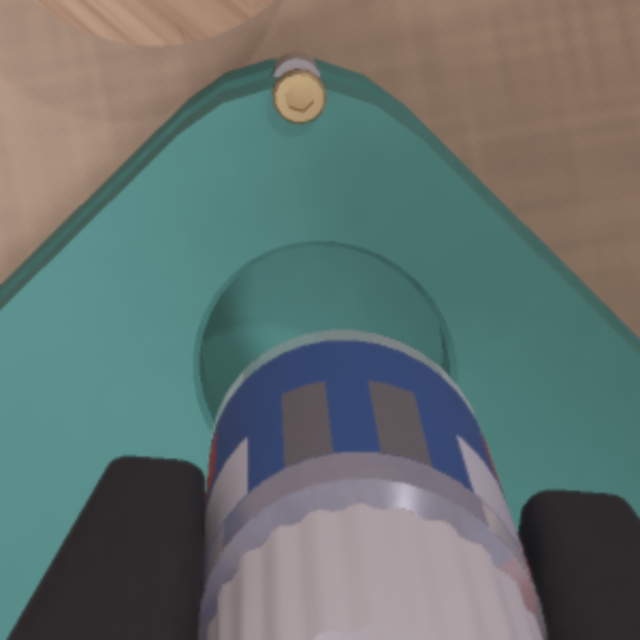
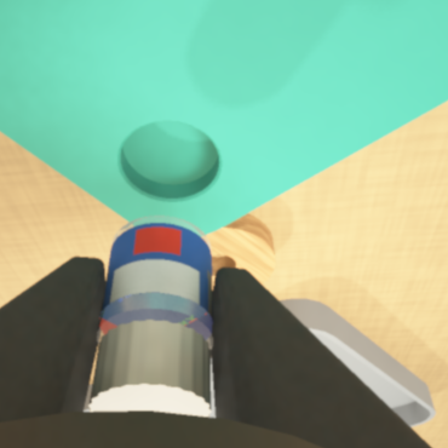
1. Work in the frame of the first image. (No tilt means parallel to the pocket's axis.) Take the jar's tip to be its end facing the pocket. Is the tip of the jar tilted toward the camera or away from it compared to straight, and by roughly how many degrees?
Toward the camera, 2°
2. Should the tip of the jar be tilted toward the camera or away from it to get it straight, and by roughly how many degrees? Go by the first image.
Away from the camera, 2°
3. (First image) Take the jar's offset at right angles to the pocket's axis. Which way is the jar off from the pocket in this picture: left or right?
right
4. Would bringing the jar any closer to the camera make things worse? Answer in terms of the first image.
Yes
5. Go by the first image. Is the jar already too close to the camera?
Yes
